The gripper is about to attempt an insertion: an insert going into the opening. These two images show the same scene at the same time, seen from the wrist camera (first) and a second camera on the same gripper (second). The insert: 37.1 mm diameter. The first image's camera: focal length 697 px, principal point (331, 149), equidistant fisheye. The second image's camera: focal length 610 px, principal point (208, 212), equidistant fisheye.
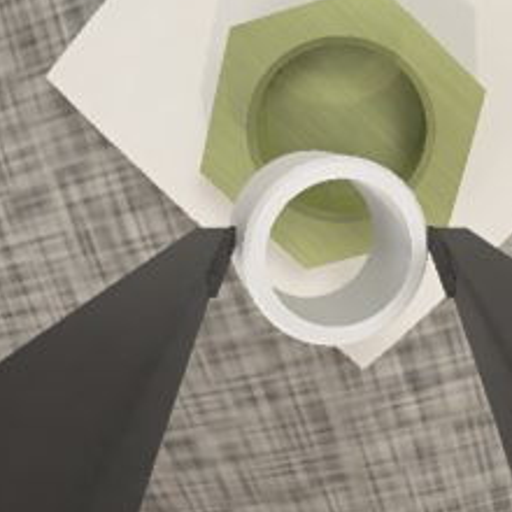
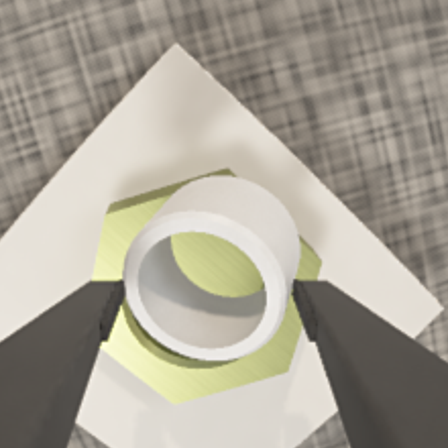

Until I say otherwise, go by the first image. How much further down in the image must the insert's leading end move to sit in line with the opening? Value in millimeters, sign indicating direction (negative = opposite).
-20.4
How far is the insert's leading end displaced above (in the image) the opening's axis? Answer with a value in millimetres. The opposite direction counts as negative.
-20.4
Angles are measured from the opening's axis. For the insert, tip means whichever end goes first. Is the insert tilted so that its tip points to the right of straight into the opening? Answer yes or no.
no
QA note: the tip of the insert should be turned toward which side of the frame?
Right
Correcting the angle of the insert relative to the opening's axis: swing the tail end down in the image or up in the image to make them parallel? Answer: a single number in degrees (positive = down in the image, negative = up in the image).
8
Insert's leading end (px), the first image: (311, 233)
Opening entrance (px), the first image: (340, 131)
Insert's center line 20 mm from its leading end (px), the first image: (335, 250)
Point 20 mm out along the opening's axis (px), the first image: (336, 147)
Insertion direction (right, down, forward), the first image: [0.05, -0.19, 0.98]
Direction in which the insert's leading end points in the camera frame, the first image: [-0.26, -0.04, 0.97]
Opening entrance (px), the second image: (201, 298)
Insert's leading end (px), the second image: (226, 246)
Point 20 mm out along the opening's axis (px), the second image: (204, 328)
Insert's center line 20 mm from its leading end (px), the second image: (205, 284)
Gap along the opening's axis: 16.0 mm
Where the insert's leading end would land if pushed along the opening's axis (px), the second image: (221, 229)
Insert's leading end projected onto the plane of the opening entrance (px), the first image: (316, 213)
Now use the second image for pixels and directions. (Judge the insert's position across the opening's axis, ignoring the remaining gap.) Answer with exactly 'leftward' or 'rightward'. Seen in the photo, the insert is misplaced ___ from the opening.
rightward
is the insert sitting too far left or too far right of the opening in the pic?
too far right
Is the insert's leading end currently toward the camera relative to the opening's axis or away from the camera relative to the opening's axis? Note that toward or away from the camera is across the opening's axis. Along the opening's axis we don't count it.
Toward
